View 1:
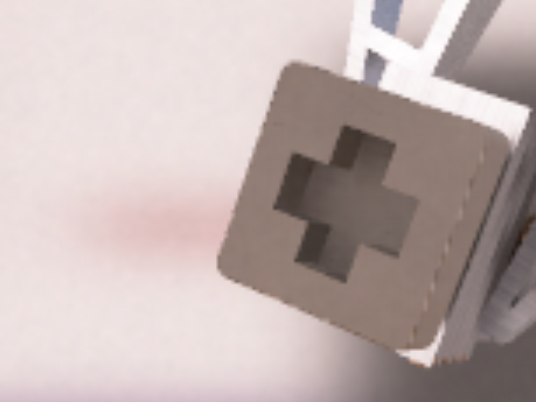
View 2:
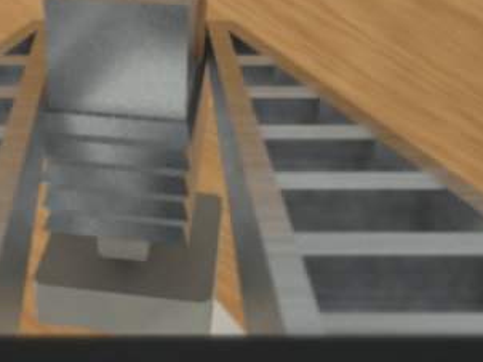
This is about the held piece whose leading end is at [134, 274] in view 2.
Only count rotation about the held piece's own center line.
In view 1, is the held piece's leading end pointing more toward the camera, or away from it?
toward

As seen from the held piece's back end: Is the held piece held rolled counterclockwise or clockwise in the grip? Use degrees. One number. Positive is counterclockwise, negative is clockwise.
-9

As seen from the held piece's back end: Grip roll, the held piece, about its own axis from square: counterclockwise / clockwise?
clockwise
